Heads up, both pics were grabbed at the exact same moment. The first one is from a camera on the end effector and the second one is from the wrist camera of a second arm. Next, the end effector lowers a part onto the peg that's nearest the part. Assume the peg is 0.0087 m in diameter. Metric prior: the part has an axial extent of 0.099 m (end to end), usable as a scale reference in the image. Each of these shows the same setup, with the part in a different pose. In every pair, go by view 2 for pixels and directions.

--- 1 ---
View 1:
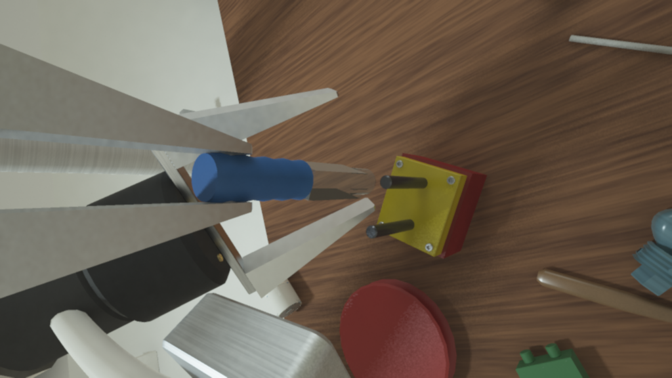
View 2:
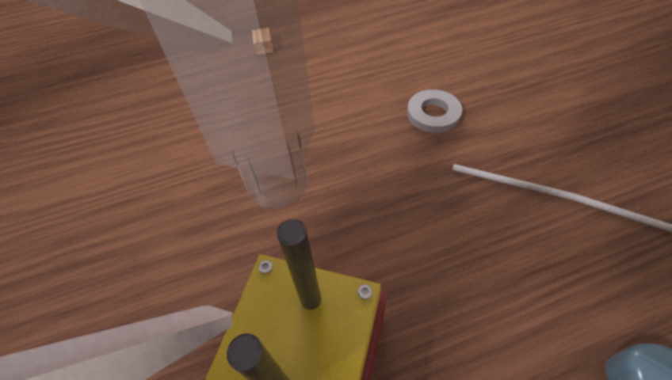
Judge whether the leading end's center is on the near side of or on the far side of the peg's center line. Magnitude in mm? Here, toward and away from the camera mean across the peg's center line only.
0 mm
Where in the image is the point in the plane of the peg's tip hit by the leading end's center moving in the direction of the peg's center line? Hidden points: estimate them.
(291, 230)
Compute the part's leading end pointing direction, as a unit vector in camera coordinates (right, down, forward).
[0.05, 0.58, 0.81]

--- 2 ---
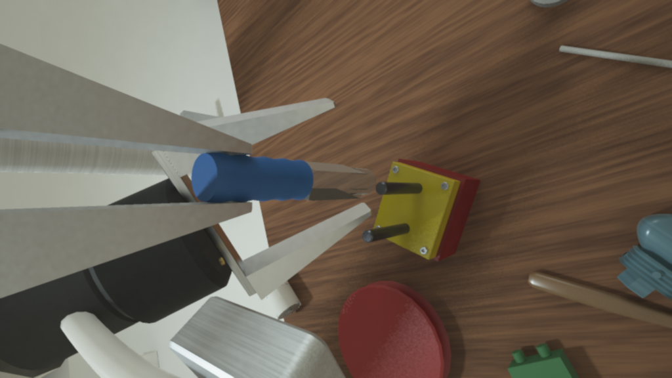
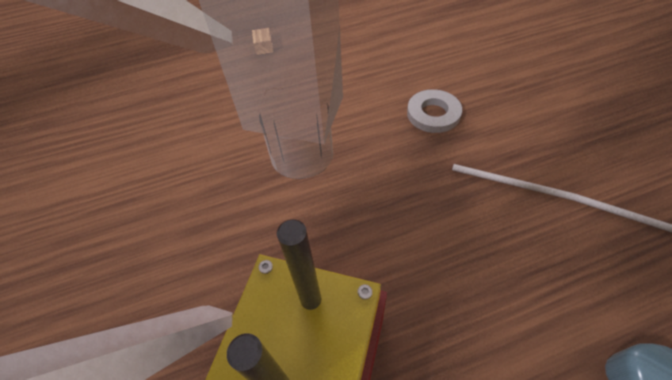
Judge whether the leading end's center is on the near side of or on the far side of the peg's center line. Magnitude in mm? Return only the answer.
3 mm to the far side
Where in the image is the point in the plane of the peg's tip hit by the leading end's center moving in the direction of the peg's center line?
(313, 217)
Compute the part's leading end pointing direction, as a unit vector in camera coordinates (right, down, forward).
[0.05, 0.58, 0.81]

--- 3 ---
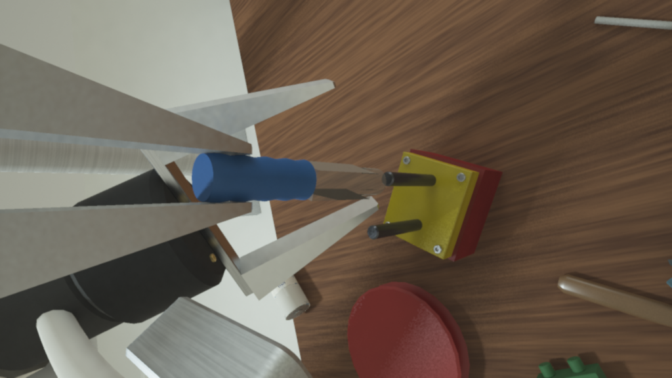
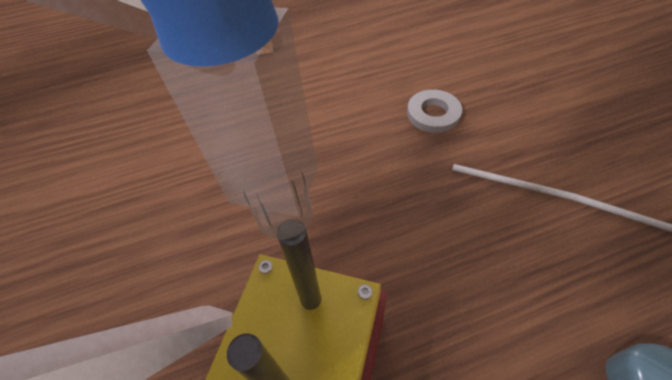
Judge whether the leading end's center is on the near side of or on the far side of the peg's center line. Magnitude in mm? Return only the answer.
2 mm to the near side
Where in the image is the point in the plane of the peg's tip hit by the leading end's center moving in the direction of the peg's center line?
(290, 235)
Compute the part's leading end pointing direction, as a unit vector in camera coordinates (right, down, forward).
[0.08, 0.58, 0.81]

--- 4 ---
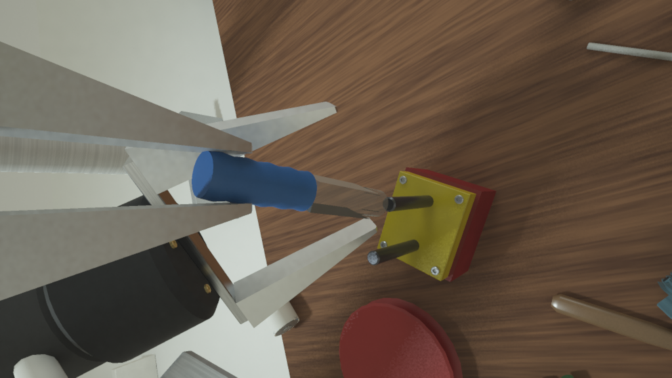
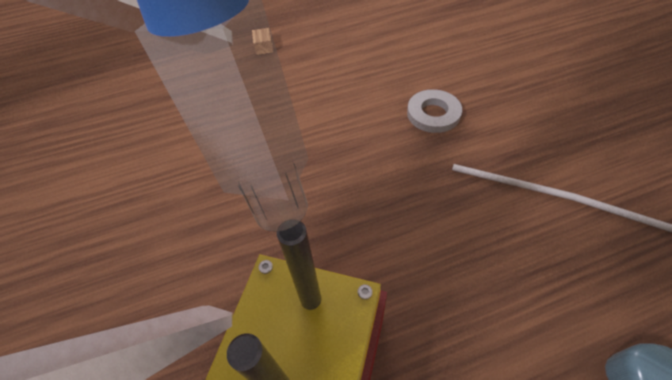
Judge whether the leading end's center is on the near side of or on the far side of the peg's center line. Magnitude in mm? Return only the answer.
1 mm to the far side
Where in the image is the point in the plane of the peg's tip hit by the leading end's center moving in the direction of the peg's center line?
(286, 228)
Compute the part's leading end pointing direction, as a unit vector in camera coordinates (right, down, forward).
[0.17, 0.67, 0.72]
